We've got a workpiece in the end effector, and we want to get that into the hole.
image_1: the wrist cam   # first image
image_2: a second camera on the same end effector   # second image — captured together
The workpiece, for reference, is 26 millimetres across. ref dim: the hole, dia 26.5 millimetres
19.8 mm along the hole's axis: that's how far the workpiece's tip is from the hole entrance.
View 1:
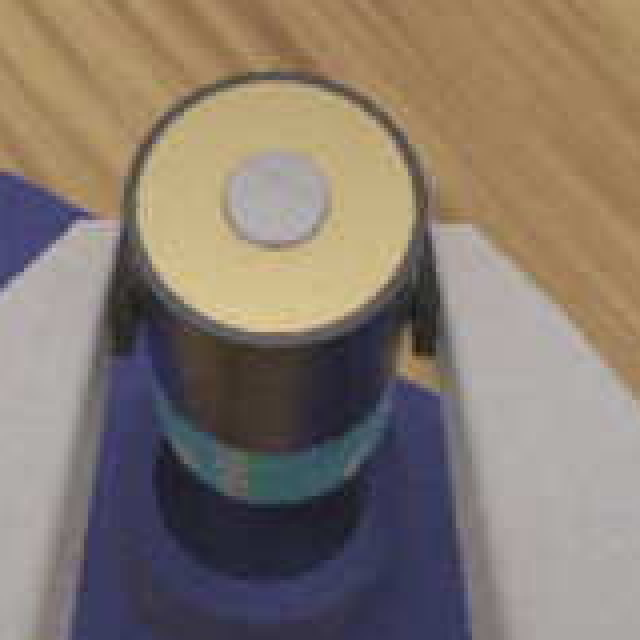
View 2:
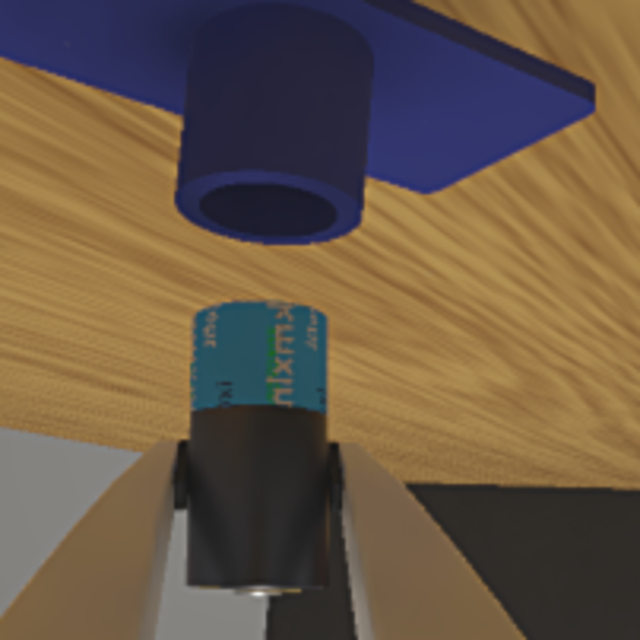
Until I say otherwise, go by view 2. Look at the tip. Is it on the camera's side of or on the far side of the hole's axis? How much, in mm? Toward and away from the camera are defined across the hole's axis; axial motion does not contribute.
Far side, 4 mm
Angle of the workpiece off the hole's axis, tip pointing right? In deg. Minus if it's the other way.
-4.3
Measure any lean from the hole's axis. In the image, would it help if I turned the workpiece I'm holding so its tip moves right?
Yes
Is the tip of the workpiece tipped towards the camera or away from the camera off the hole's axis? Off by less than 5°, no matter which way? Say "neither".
neither
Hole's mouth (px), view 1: (261, 474)
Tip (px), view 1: (273, 389)
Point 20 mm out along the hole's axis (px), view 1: (274, 421)
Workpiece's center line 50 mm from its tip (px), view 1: (275, 202)
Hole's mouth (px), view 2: (268, 212)
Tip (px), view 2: (260, 319)
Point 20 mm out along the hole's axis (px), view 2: (259, 315)
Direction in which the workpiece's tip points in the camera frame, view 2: [0.01, -0.99, 0.16]
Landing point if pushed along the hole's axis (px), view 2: (268, 219)
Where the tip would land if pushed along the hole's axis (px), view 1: (260, 444)
